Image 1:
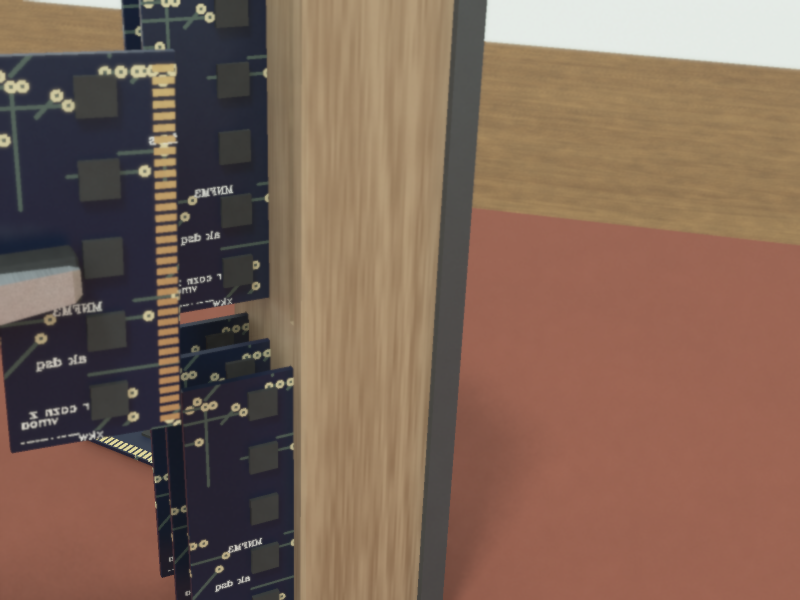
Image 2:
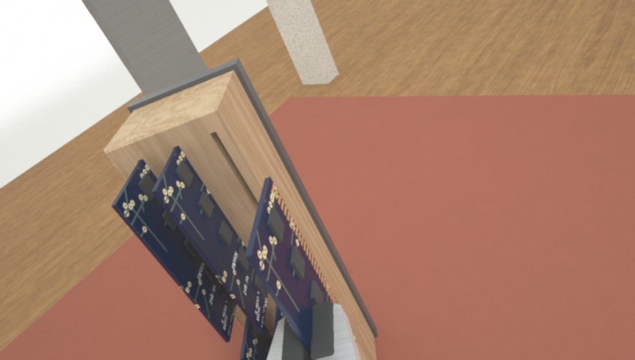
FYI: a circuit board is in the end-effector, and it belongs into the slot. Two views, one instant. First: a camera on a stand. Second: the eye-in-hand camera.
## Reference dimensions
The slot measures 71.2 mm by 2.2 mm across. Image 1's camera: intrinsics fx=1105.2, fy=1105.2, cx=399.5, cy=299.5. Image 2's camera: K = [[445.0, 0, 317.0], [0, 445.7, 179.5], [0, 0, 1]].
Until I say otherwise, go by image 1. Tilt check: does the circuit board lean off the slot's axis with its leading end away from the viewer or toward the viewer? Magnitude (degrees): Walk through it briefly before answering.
If it were straight, the circuit board would be seen about 76° from end-on
It's seen about 76° from end-on
Its tail end leans 76 - 76 = 0°
Answer: 0°

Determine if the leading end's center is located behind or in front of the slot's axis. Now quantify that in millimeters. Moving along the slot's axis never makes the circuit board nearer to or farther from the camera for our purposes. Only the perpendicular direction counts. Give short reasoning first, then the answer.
Image 1: leading end at [177, 250], slot at [291, 165]
Image 2: leading end at [316, 266], slot at [260, 211]
Let g be the gap along the axis, d the offset away from image 1's camera, and s the offset downward in image 1
s ≈ 12.8 mm
In image 1 it looks 21.7 mm out along the axis: 0.93 g + 0.35 d - 0.01 s = 21.7
In image 2 it looks 19.7 mm across the axis (right is positive): -0.56 d + 0.83 s = 19.7
Solving: g = 29.6 mm, d = -16.2 mm
Answer: 16.2 mm in front

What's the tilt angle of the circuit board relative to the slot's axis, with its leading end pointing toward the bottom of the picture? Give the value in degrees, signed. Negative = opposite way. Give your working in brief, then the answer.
Leading end at [177, 250]
10 mm back along its center line: [120, 256]
If it were straight, that would be at [121, 259]
The difference has a component of 2.6 px toward the top of the picture
At about 5.82 px/mm, that's 2.6 / 5.82 = 0.4 mm
Its tail end leans asin(0.4 / 10) = 2° that way, so its leading end points toward the bottom of the picture
Answer: 2
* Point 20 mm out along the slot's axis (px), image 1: [194, 177]
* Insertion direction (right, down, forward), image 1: [0.89, -0.17, 0.43]
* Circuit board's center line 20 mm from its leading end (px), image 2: [312, 318]
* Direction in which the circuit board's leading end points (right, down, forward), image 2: [0.04, -0.55, 0.83]
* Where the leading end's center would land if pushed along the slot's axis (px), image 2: [316, 207]
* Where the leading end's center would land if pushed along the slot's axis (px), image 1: [331, 227]

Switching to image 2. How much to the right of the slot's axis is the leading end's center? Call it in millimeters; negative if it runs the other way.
20.2

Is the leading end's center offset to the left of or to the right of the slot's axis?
Right
